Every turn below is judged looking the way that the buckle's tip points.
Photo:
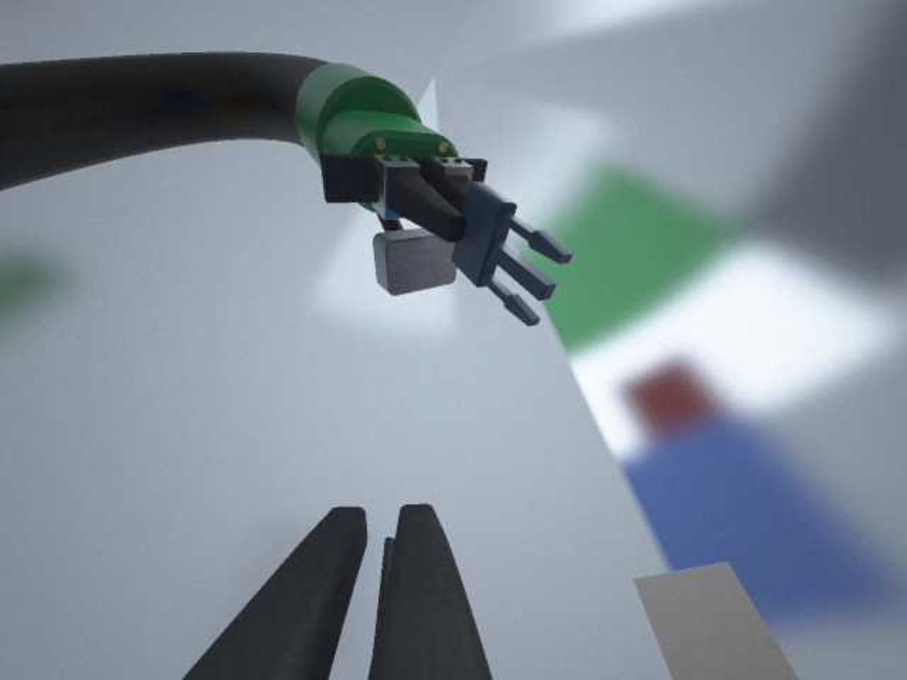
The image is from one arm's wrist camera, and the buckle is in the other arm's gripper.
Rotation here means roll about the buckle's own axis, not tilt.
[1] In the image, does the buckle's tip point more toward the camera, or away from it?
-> toward

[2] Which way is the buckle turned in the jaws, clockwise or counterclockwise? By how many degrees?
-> 4.0° counterclockwise
